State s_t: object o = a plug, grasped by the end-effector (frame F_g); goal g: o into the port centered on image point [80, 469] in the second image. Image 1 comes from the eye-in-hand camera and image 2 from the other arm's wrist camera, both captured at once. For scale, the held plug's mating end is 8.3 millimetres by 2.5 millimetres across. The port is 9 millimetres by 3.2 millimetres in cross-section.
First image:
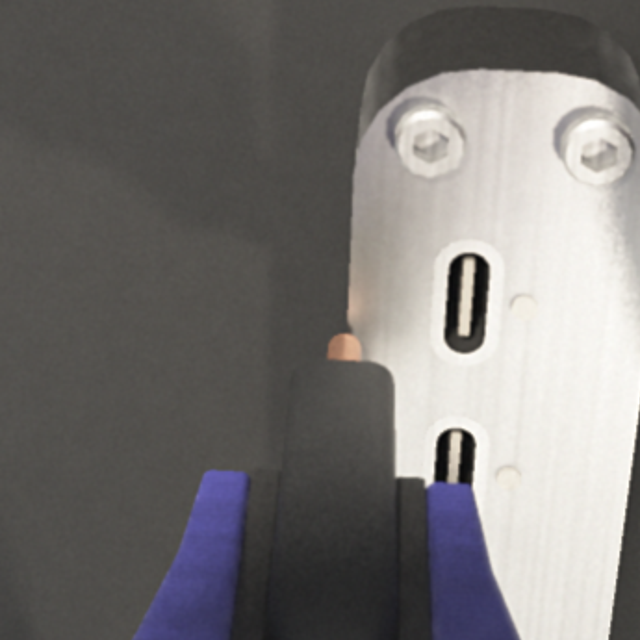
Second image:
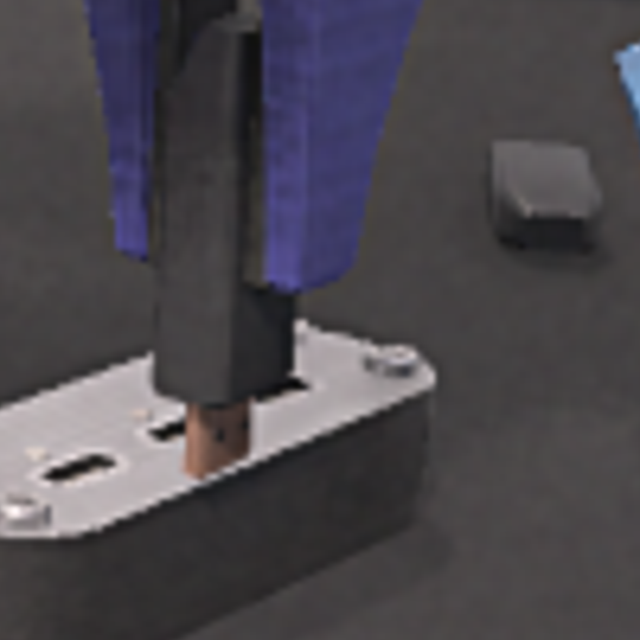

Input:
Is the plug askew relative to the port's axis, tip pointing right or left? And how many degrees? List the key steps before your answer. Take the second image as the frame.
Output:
Tip at (216, 466)
30 mm back along its center line: (239, 116)
If it were straight, that would be at (252, 116)
The difference has a component of 14.0 px left
At about 12.44 px/mm, that's 14.0 / 12.44 = 1.1 mm
Its rear end leans asin(1.1 / 30) = 2° that way, so its tip points right
Final answer: 2 degrees right
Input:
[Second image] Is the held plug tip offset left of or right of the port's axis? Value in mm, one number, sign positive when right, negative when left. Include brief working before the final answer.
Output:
Tip at (216, 466), port at (80, 469)
Gap along the axis ≈ 1.2 mm
Pushed straight in, it lands at (215, 479)
Its miss has a component of 135.6 px right
Scale that way ≈ 11.96 px/mm
Offset = 135.6 / 11.96 = 11.3 mm
Final answer: 11.3
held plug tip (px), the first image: (343, 378)
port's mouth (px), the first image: (466, 303)
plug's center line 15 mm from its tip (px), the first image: (337, 498)
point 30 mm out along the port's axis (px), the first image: (477, 570)
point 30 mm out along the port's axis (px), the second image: (111, 121)
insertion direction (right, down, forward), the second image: [-0.06, 0.94, 0.34]
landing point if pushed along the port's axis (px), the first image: (343, 370)
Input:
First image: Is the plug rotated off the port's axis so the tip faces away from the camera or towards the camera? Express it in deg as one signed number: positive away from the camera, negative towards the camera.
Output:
1
